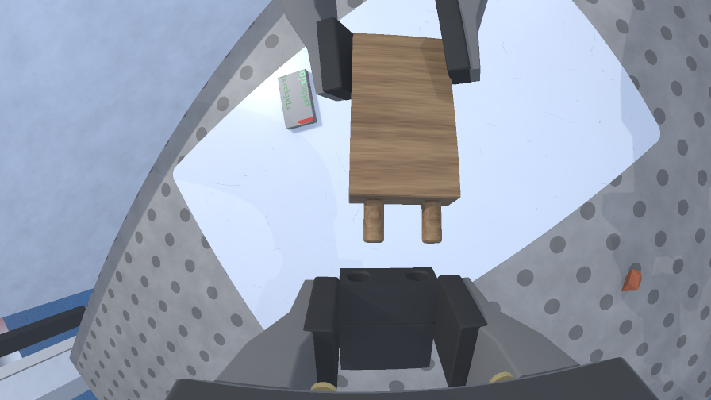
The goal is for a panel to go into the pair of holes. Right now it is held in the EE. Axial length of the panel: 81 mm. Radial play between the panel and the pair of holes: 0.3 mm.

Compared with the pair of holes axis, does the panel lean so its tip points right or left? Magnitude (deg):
right, 2°
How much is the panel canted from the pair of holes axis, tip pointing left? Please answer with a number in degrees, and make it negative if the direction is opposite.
-2
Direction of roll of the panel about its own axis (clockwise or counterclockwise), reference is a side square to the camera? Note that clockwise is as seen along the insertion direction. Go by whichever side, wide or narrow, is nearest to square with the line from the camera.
counterclockwise
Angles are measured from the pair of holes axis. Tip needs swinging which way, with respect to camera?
Away from the camera.
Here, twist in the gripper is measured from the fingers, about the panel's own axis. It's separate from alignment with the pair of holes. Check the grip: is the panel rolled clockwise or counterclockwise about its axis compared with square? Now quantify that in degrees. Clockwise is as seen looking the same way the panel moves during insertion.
counterclockwise, 22°
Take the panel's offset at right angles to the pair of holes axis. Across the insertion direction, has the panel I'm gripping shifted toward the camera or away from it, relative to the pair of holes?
It has shifted away from the camera.
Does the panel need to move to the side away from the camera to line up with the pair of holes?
No
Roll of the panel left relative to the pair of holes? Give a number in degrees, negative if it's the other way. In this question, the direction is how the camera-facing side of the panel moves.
-1
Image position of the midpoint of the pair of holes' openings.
(388, 275)
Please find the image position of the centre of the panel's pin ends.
(403, 242)
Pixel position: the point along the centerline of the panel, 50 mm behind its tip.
(400, 109)
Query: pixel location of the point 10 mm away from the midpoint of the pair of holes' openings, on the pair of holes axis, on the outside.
(389, 248)
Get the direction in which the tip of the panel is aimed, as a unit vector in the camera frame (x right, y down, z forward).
[-0.02, 0.98, -0.21]
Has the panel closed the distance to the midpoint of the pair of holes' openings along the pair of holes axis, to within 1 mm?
no
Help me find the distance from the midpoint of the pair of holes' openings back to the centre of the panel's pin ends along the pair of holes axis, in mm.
11.0 mm
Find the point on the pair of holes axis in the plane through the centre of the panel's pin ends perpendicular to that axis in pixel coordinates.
(389, 245)
